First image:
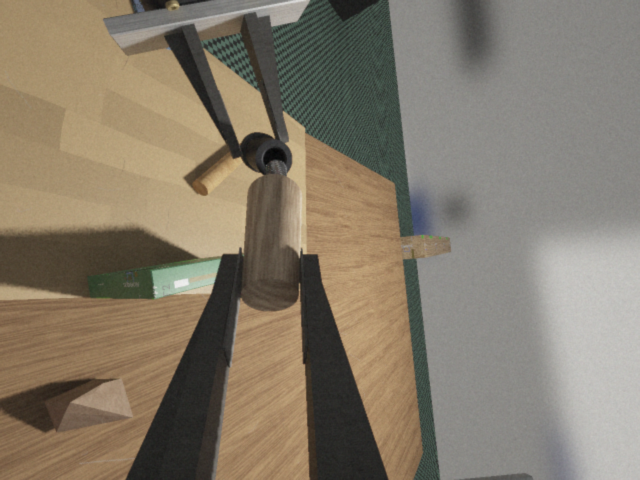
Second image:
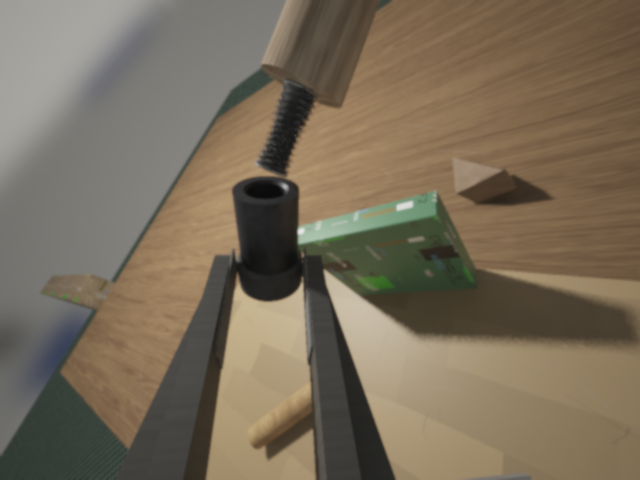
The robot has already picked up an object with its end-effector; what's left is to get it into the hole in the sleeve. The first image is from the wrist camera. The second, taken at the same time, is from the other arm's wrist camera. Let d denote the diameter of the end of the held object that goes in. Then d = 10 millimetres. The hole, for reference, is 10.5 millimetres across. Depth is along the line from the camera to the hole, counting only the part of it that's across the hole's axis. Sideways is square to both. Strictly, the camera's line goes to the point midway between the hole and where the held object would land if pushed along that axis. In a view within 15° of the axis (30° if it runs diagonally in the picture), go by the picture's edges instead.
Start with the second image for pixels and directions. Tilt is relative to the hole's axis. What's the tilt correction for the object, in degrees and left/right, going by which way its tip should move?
23° right
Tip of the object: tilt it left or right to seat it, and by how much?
Right by 23°
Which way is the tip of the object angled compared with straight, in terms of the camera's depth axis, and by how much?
Toward the camera, 15°
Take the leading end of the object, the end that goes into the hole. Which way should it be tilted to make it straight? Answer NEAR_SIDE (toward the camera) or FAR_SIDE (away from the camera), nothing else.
FAR_SIDE
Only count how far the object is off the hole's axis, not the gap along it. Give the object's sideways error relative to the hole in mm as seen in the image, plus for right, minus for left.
+1.5 mm
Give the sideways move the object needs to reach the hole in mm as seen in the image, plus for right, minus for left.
-1.5 mm
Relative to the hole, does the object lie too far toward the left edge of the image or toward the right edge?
It lies too far toward the right edge.
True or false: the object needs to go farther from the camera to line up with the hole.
False
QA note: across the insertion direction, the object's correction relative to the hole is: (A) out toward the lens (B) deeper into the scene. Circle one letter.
A
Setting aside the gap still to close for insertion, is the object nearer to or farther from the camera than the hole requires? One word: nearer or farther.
farther
